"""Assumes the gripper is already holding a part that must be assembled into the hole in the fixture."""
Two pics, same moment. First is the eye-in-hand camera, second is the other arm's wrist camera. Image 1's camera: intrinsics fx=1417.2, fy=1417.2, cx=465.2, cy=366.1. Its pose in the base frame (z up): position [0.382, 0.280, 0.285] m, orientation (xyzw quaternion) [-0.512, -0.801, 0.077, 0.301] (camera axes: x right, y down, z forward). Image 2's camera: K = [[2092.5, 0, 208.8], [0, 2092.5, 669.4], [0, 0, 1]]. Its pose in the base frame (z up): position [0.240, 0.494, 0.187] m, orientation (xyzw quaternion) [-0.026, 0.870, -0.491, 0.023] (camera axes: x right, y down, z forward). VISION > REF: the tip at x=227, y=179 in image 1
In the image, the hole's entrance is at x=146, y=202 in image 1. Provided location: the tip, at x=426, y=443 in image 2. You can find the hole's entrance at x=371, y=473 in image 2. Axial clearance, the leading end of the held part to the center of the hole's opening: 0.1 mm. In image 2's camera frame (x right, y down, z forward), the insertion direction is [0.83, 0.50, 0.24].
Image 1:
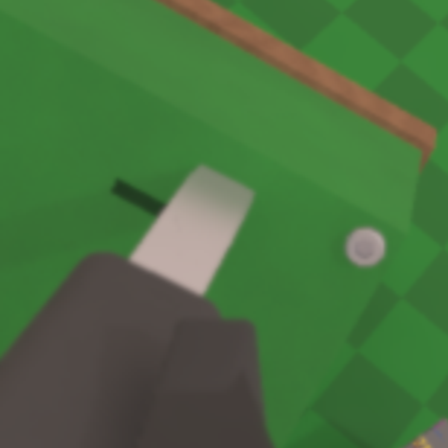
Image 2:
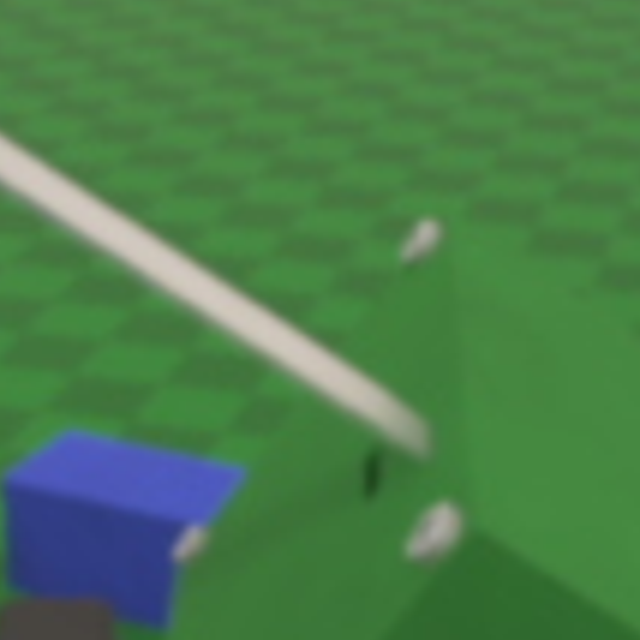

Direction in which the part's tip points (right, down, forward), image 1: [0.02, -0.39, 0.92]
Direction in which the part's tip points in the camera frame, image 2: [0.83, 0.50, 0.24]
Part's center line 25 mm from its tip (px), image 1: x=200, y=223

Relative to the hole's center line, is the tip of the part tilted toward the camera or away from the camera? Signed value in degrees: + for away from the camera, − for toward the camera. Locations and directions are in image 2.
0

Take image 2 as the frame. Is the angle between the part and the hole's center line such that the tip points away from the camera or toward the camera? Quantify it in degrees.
0°

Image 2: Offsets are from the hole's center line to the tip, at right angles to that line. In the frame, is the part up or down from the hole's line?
It's up from the line in the frame.

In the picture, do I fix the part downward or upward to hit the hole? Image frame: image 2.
Fix it downward in the picture.

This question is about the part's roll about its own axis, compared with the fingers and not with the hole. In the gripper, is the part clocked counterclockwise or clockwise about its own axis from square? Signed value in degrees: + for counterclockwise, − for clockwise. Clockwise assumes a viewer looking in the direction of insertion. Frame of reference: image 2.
-29

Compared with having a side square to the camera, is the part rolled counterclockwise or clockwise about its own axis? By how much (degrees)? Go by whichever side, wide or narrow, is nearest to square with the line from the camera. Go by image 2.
Unclear from this view: probably between 31° clockwise and 1° clockwise. A closer look or another angle would help.
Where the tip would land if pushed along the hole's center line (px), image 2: x=427, y=443
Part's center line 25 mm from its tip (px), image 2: x=244, y=324
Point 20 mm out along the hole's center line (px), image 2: x=234, y=385

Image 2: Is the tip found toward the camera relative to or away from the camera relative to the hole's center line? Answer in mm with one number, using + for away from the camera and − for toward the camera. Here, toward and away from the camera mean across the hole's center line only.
-14
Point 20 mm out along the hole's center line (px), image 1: x=118, y=238
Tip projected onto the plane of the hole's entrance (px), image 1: x=227, y=179
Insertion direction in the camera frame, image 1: [0.02, -0.39, 0.92]
